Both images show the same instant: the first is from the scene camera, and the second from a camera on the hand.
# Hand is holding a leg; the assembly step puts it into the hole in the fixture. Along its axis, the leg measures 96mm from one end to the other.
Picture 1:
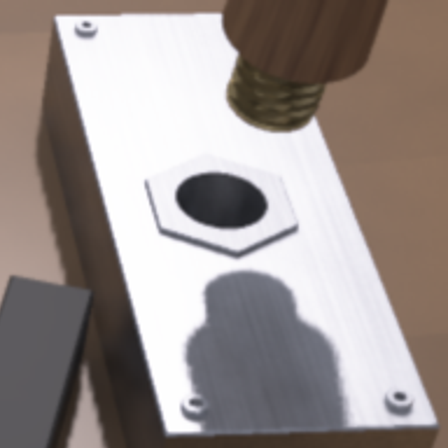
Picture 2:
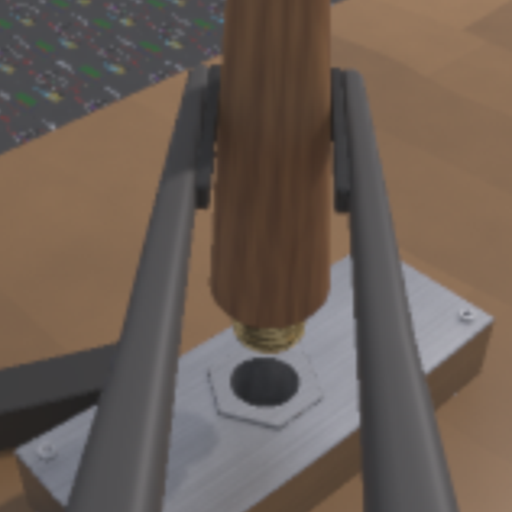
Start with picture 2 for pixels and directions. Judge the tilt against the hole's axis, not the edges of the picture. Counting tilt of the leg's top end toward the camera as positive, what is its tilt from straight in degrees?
7°
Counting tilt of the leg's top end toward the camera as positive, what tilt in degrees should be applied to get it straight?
-7°
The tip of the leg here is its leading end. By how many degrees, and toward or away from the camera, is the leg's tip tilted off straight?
7 degrees, away from the camera.
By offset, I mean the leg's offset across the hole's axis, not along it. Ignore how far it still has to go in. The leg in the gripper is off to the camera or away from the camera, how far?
To the camera, 5 mm.
